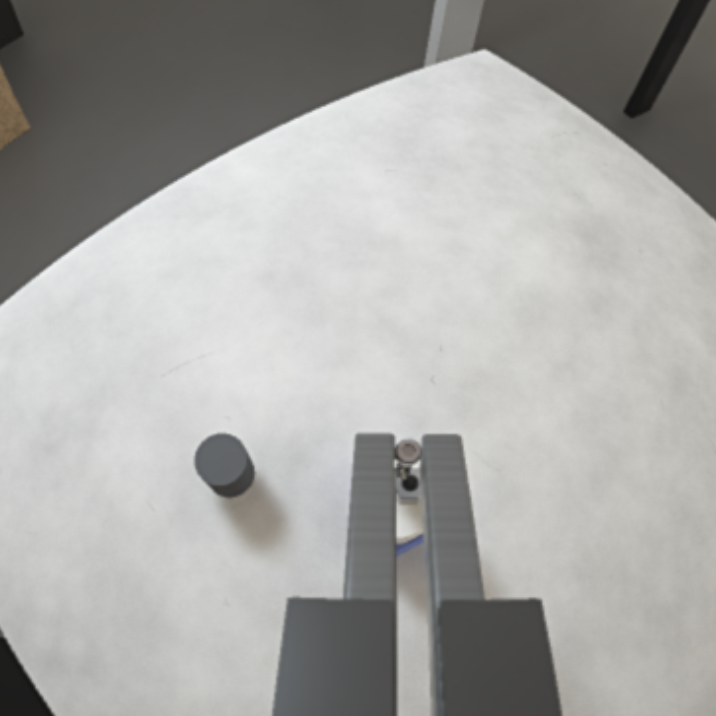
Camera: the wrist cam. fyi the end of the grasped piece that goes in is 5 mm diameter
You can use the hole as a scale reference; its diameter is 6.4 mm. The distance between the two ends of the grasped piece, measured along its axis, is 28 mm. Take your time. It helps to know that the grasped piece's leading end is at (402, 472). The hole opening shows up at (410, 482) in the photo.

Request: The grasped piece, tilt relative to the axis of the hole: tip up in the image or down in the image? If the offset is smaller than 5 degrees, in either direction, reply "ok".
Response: ok
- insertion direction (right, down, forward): [0.00, 0.25, 0.97]
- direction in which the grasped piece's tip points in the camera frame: [-0.03, 0.25, 0.97]
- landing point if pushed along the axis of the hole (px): (401, 479)
